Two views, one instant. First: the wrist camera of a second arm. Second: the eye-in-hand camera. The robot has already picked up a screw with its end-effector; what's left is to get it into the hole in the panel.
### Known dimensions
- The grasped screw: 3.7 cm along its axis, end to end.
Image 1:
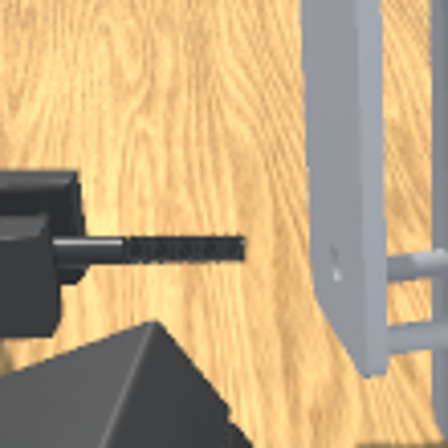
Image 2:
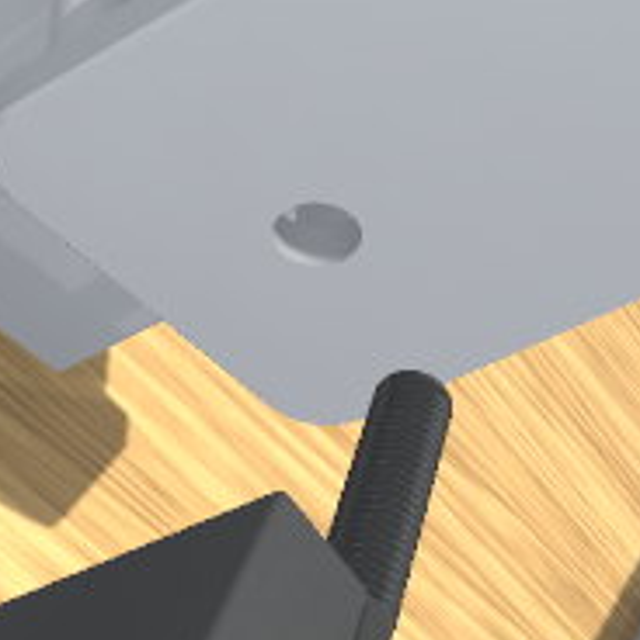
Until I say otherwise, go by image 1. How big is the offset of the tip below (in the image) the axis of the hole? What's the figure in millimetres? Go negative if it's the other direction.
-4.6
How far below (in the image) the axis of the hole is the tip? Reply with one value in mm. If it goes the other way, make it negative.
-4.6
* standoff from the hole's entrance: 15.5 mm
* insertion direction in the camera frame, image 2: [-0.07, -0.85, 0.53]
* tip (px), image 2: (414, 401)
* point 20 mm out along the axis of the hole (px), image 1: (217, 280)
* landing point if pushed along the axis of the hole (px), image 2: (407, 216)
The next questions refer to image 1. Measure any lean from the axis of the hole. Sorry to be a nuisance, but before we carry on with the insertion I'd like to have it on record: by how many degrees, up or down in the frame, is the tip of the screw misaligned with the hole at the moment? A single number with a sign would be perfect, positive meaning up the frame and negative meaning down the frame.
-6.8°
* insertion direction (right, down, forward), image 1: [0.97, -0.14, 0.21]
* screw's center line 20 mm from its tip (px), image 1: (123, 250)
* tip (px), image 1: (244, 248)
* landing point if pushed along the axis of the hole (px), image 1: (337, 236)
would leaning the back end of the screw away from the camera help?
no
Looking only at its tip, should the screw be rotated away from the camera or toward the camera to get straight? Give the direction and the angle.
Away from the camera, 18.0°
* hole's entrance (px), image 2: (317, 235)
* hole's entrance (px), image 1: (335, 264)
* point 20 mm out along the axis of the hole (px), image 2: (316, 478)
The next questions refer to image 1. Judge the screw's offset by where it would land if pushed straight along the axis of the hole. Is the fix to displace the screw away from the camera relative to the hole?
Yes
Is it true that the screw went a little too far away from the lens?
No
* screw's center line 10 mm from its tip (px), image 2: (383, 503)
